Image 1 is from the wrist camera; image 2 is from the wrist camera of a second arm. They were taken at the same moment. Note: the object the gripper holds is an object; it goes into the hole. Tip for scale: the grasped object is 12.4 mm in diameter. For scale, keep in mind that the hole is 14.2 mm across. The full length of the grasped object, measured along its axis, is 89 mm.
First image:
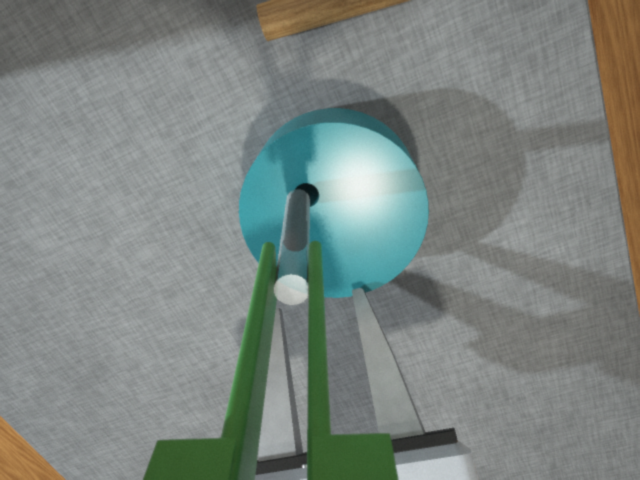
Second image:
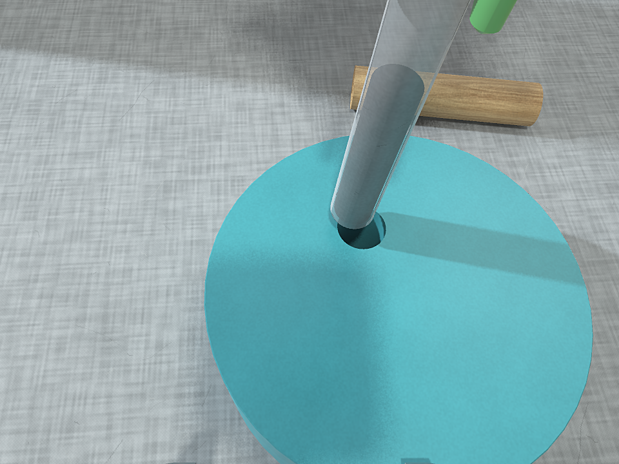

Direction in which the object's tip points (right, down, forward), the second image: [-0.10, 0.45, 0.88]
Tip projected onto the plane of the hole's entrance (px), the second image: [349, 223]
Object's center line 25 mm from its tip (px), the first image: [296, 218]
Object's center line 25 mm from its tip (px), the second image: [370, 158]
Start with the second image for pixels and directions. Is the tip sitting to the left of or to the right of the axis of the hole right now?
Left
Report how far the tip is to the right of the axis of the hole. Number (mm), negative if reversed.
-3.8
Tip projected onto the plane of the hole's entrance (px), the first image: [299, 195]
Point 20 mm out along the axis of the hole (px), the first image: [303, 209]
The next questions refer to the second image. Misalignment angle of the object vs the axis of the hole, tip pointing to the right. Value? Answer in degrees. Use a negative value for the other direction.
-4
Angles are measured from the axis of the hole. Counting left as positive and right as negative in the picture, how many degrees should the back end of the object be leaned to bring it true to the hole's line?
4°
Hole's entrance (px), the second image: [361, 227]
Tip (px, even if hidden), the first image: [298, 199]
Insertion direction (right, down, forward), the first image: [0.04, -0.44, 0.90]
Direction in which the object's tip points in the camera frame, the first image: [-0.02, -0.44, 0.90]
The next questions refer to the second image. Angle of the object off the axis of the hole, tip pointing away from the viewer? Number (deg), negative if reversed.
0
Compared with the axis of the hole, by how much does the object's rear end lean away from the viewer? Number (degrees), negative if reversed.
0
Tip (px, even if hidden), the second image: [351, 210]
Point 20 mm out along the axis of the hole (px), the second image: [372, 189]
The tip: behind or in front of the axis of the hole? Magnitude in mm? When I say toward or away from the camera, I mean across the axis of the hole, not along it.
0.4 mm behind
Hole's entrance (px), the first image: [306, 195]
